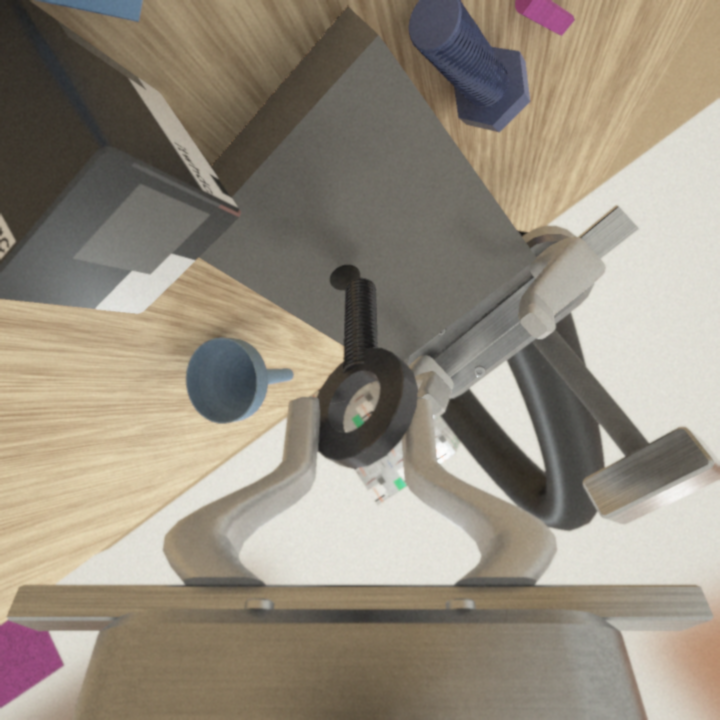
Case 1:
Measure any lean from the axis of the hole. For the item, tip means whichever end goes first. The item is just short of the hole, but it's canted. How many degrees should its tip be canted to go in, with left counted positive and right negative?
+15°

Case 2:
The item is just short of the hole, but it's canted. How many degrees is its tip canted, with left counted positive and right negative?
-15°

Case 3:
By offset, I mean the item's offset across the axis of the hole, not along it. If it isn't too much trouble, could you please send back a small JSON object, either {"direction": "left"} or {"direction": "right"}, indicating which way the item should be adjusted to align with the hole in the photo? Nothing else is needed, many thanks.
{"direction": "left"}

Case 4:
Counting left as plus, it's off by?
-3.2 mm

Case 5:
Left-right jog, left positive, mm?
3.2 mm

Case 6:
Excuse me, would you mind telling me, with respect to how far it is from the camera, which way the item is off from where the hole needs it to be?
Too near the camera

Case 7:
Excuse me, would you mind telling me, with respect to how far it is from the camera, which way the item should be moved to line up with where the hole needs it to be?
Farther from the camera

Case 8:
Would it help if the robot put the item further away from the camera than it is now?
Yes
